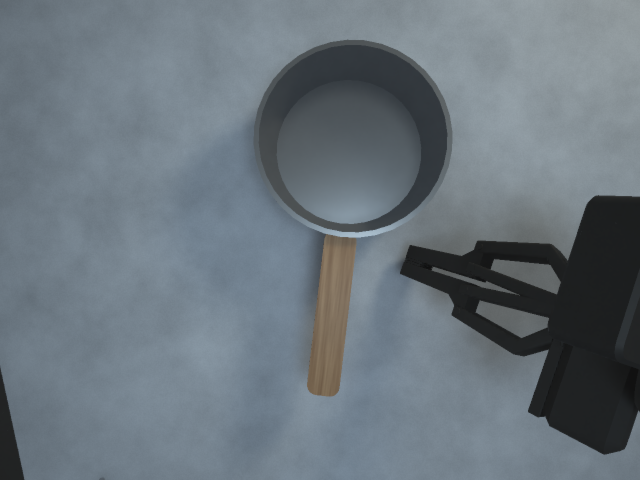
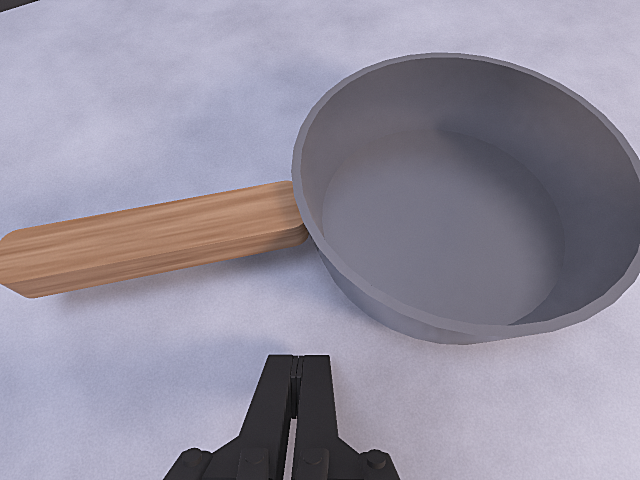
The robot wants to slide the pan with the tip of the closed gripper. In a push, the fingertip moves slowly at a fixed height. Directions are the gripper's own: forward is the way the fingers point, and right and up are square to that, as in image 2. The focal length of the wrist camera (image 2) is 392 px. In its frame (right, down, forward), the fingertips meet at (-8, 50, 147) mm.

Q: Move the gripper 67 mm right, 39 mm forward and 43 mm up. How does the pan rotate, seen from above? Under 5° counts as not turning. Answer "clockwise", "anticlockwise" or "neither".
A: anticlockwise

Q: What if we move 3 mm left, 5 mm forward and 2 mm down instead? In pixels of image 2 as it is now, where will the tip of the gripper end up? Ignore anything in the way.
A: (292, 370)

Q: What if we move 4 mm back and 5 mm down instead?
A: (298, 393)

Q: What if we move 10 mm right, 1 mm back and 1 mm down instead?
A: (324, 377)
